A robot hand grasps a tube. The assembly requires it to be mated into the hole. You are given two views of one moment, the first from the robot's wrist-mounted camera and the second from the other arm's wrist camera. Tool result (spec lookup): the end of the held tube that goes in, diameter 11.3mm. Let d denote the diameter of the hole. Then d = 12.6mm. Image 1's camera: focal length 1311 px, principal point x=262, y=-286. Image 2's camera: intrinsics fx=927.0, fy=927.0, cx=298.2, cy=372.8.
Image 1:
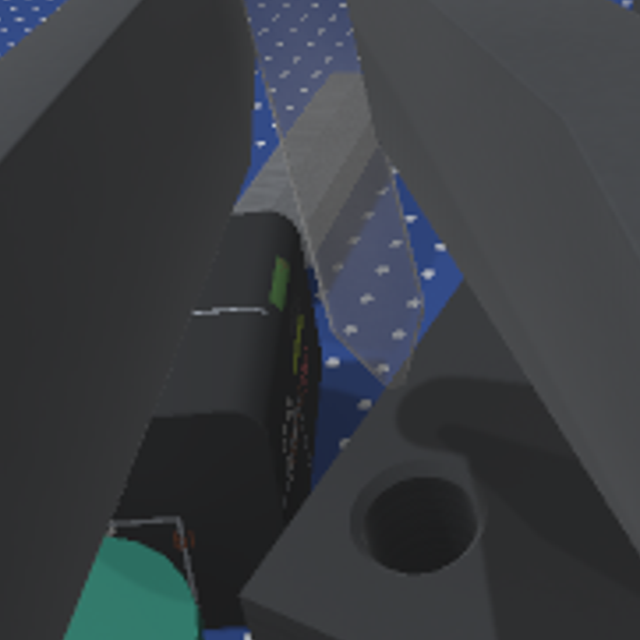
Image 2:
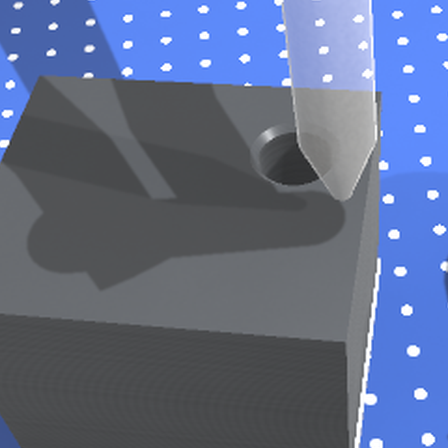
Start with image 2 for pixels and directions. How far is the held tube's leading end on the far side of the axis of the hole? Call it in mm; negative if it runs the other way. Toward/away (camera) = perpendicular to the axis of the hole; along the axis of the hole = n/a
-14

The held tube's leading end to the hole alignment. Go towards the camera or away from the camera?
away

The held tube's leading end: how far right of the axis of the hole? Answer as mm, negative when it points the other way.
+7

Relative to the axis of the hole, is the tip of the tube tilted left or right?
right

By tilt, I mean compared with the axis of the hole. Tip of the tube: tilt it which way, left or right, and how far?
2° to the left

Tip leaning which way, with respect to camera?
Toward the camera.

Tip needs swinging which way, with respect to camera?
Away from the camera.
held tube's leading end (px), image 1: x=393, y=378
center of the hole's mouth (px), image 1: x=417, y=514
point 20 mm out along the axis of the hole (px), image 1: x=380, y=355
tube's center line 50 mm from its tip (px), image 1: x=301, y=20
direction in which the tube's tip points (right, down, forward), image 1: [0.23, 0.92, 0.31]
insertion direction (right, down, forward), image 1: [0.22, 0.95, 0.20]
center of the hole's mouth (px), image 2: x=295, y=152
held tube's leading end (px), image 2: x=342, y=194
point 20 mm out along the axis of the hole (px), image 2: x=287, y=49
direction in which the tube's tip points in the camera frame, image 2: [0.10, 0.64, 0.76]
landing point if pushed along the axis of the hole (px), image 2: x=342, y=213
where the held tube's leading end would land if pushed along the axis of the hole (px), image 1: x=400, y=408

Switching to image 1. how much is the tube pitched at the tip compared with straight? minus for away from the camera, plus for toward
-6°

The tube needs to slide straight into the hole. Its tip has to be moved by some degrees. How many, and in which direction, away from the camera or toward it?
6 degrees, toward the camera.
